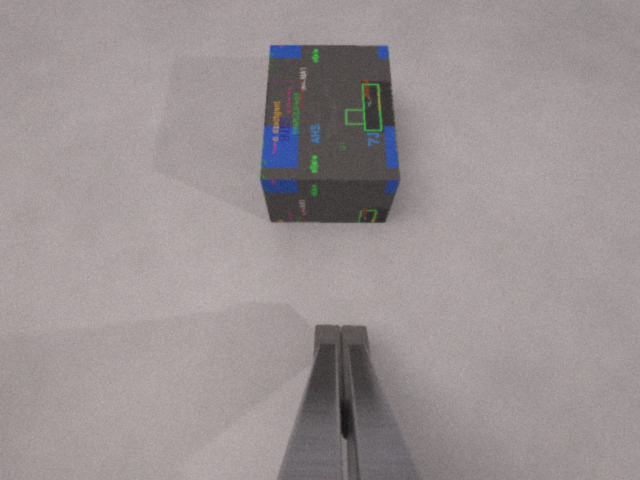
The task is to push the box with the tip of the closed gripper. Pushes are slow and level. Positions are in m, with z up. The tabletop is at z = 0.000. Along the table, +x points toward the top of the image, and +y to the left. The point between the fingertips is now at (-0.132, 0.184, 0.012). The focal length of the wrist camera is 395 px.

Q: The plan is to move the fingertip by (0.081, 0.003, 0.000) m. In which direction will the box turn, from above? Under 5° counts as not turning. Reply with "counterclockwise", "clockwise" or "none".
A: none
